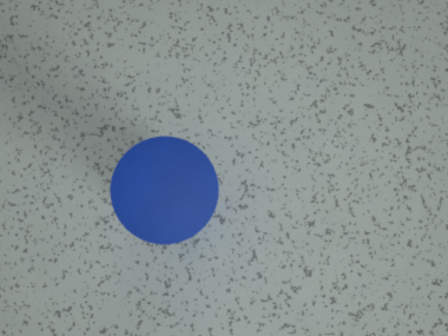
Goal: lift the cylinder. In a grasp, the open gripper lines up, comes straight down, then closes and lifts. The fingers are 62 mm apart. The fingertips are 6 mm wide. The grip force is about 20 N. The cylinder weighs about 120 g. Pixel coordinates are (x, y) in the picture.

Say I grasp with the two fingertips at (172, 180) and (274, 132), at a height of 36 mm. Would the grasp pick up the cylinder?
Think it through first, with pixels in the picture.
Way in: a finger hits the cylinder at (163, 175).
Answer: No.
